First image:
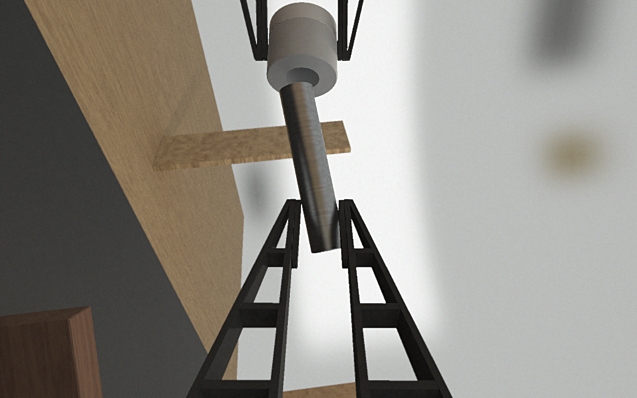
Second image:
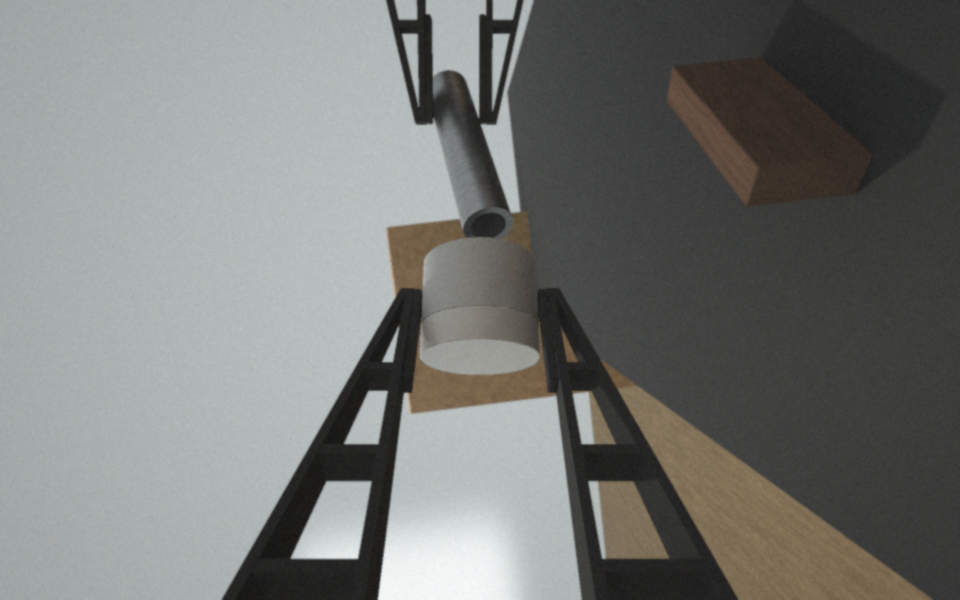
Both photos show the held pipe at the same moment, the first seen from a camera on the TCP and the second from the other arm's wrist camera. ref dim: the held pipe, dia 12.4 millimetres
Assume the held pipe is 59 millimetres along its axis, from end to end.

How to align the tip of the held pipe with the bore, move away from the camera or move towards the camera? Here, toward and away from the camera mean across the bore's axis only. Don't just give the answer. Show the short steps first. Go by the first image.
The first image: tip at x=295, y=89, bore at x=302, y=78
The second image: tip at x=488, y=226, bore at x=479, y=263
Let g be the gap along the axis, d the offset away from the first image's camera, and s the offset to the right in the first image
s ≈ -2.3 mm
In the first image it looks 3.8 mm out along the axis: 0.8 g + 0.61 d + 0.01 s = 3.8
In the second image it looks 9.1 mm out along the axis: 0.89 g - 0.45 d - 0.03 s = 9.1
Solving: g = 8.0 mm, d = -4.2 mm
Final answer: away
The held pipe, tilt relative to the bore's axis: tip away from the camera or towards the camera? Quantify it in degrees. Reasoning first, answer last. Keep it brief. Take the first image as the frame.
If it were straight, the held pipe would be seen about 54° from end-on
It's seen about 68° from end-on
Its back end leans 68 - 54 = 14° away from the camera, so its tip points towards the camera
Final answer: towards, 14°
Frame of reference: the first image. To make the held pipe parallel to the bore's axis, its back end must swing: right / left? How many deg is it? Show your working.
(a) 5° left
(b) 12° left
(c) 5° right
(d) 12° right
Tip at x=295, y=89
50 mm back along its center line: x=323, y=223
If it were straight, that would be at x=292, y=221
The difference has a component of 32.2 px right
At about 2.97 px/mm, that's 32.2 / 2.97 = 10.8 mm
Its back end leans asin(10.8 / 50) = 12° that way, so its tip points left
Final answer: b
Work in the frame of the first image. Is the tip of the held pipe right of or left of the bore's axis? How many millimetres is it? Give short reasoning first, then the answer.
Tip at x=295, y=89, bore at x=302, y=78
Gap along the axis ≈ 8.0 mm
Pushed straight in, it lands at x=296, y=71
Its miss has a component of 6.1 px left
Scale that way ≈ 2.65 px/mm
Offset = 6.1 / 2.65 = 2.3 mm
Final answer: left, 2.3 mm
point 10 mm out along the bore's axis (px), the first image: x=301, y=101
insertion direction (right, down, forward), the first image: [0.00, -0.94, 0.34]
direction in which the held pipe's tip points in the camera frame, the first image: [-0.20, -0.98, 0.09]
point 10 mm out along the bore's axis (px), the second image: x=479, y=228
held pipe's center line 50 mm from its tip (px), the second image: x=452, y=106
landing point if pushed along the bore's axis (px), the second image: x=488, y=255
